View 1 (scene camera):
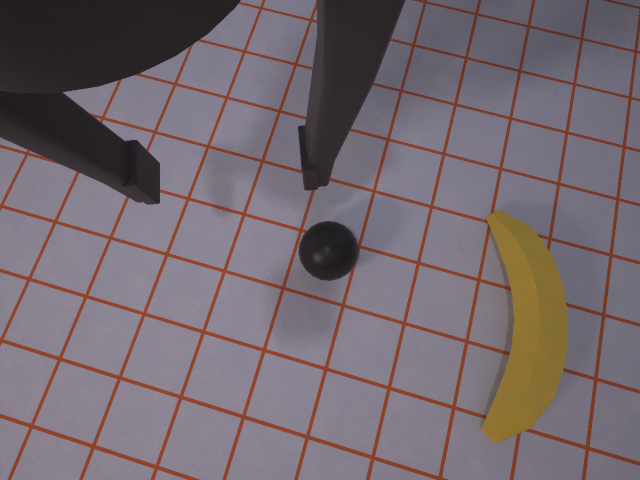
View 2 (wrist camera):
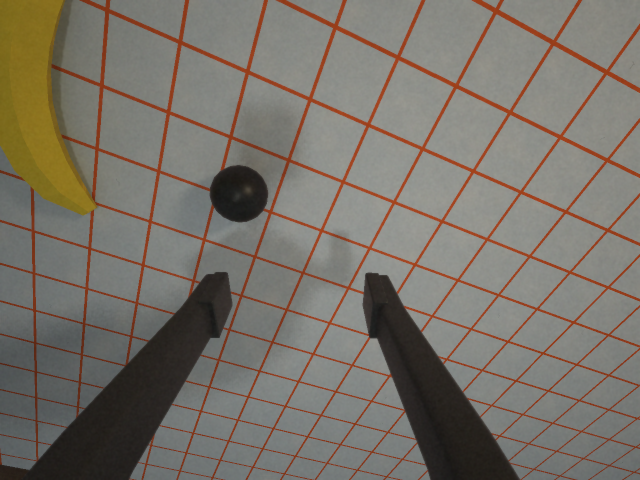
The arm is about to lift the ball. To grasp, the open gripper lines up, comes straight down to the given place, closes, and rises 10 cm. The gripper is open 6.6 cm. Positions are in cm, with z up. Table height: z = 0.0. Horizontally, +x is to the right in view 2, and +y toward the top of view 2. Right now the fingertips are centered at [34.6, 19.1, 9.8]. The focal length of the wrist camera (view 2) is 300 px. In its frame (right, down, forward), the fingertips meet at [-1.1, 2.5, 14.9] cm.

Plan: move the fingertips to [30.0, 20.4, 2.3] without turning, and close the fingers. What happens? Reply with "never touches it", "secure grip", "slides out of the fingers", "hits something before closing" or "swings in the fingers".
secure grip
